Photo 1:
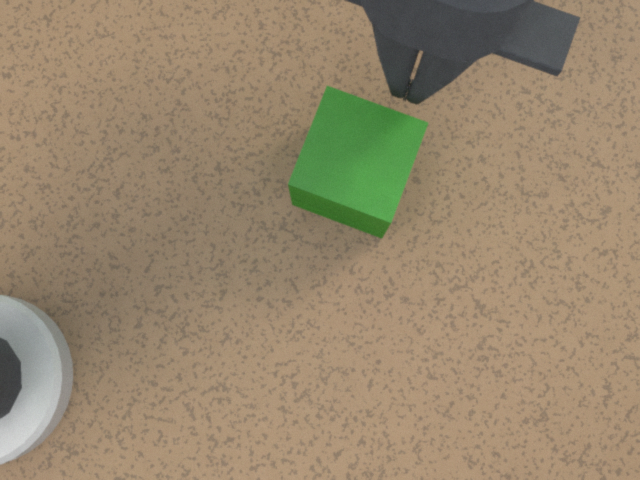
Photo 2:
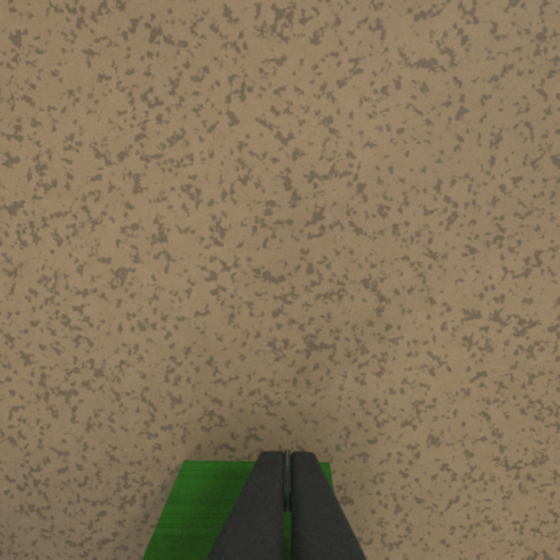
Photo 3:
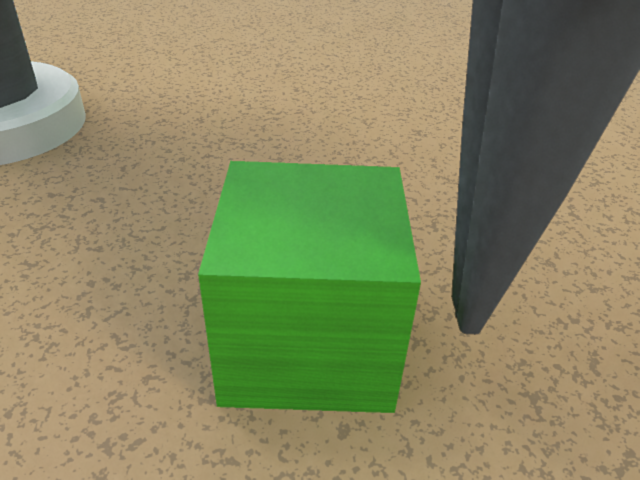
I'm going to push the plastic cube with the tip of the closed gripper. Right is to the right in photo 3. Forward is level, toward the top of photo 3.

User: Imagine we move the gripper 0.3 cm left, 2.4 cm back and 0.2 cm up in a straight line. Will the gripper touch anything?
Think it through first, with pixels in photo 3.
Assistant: Path of the gripper's tip: (464, 316) to (472, 381)
Height above the table: 2.6 cm to 2.8 cm
Nothing is in the way.
Answer: No
